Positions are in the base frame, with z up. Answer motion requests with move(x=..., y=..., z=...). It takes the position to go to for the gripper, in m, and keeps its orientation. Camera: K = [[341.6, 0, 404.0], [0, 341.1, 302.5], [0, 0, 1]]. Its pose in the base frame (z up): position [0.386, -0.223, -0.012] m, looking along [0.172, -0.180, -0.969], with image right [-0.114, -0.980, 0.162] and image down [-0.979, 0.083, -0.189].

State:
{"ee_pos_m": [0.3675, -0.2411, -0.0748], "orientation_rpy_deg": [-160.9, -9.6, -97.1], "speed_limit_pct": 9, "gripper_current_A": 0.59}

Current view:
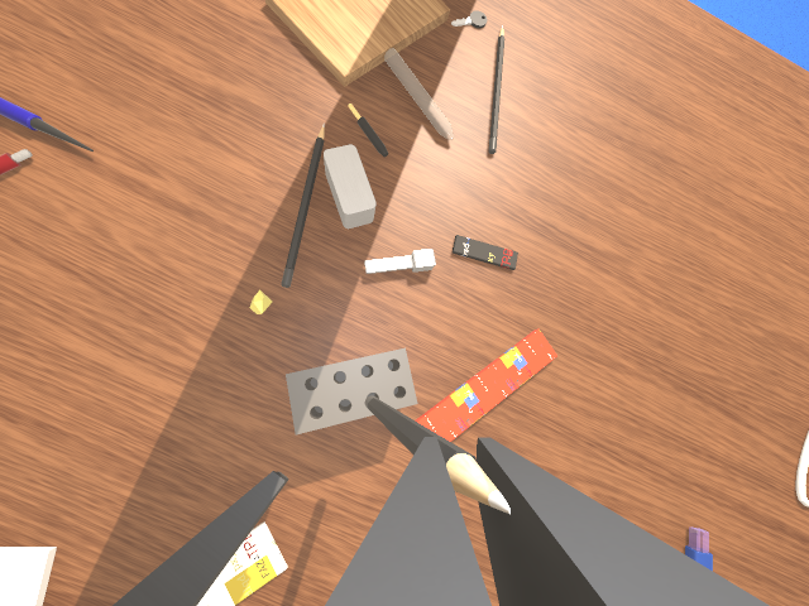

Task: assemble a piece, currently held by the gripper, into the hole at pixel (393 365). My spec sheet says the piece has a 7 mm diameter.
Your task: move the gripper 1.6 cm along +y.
move(x=0.3675, y=-0.2251, z=-0.0748)
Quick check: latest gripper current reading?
0.59 A
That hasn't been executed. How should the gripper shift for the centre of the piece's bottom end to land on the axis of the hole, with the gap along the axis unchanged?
move(x=0.3855, y=-0.2596, z=-0.0748)
